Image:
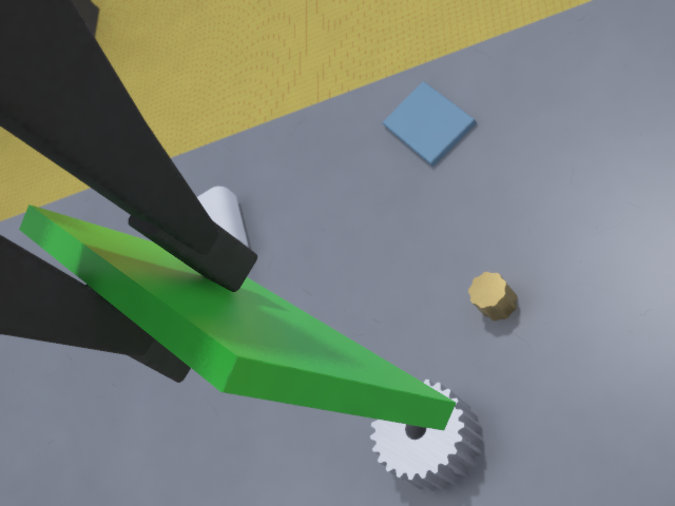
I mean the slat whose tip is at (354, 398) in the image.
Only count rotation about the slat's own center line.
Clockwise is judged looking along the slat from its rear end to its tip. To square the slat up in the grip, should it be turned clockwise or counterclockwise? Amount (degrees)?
15° counterclockwise

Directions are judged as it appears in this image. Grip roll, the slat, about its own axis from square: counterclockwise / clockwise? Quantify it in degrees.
15° counterclockwise
